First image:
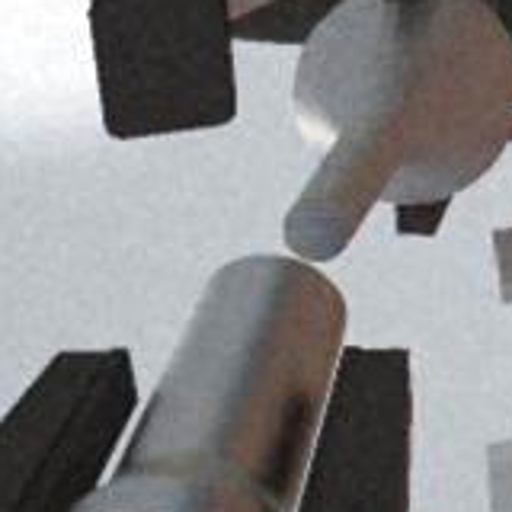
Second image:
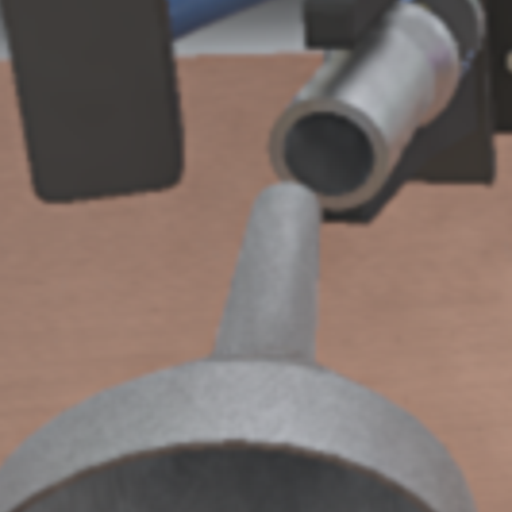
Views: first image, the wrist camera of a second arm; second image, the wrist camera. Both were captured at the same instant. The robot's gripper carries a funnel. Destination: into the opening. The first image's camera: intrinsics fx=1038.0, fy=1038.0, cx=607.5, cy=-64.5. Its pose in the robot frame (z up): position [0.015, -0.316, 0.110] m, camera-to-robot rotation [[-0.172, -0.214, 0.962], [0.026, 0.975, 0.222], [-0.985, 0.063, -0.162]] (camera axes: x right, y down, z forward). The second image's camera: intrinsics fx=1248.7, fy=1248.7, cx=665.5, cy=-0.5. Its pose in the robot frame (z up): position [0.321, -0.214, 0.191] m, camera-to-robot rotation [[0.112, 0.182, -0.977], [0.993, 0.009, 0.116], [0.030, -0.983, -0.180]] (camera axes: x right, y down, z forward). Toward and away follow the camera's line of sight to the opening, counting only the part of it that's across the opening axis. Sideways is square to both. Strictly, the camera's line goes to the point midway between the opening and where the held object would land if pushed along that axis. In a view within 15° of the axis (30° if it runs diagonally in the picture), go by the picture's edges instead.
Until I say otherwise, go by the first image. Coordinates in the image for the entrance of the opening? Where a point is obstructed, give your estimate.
x=273, y=313

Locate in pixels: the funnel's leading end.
x=316, y=230

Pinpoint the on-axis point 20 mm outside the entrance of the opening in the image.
x=311, y=214

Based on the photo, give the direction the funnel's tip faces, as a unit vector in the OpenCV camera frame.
[0.01, 0.12, -0.99]

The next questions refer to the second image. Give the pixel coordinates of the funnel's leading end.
x=286, y=212

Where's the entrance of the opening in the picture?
x=328, y=154

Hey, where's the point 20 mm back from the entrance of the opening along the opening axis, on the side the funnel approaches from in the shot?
x=282, y=219

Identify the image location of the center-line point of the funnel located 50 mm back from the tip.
x=249, y=452

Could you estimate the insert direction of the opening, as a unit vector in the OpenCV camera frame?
[0.06, -0.32, 0.95]

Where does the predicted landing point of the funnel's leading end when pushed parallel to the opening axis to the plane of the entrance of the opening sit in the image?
x=318, y=167

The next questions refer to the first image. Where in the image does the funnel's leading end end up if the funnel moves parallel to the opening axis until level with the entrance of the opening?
x=290, y=303

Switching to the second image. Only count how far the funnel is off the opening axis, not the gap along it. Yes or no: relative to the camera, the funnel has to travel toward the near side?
Yes

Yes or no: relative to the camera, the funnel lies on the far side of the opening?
Yes

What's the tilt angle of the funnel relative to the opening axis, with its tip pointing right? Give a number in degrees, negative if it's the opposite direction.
-13

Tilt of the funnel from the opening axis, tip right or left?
left

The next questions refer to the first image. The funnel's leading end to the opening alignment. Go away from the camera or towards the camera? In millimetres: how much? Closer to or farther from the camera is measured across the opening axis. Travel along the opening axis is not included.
away, 2.4 mm

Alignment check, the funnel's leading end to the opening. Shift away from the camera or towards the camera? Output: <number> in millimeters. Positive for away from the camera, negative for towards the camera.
2.4

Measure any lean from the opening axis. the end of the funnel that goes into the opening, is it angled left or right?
left

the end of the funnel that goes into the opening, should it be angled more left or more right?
right
